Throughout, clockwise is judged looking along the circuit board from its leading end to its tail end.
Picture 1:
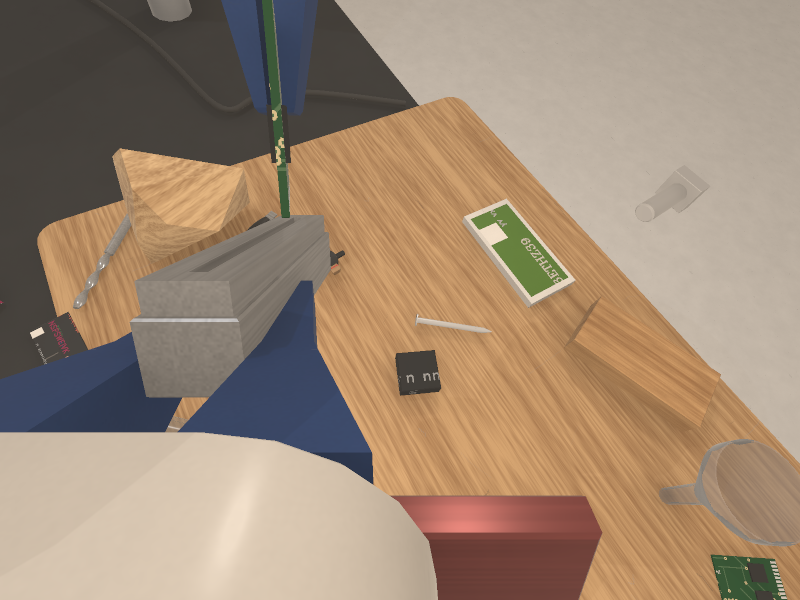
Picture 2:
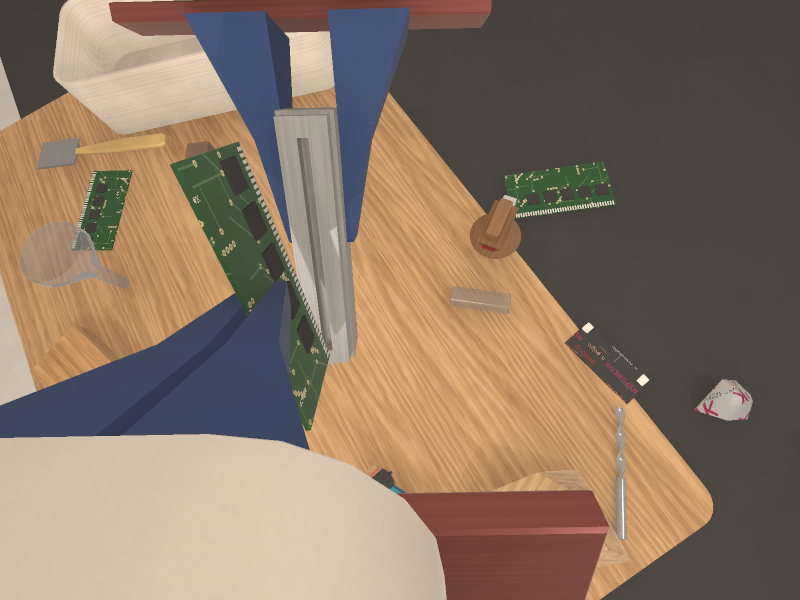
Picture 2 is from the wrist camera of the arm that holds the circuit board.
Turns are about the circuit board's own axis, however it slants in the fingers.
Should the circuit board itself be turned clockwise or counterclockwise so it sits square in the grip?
counterclockwise
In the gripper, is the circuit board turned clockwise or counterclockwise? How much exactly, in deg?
clockwise, 14.2°
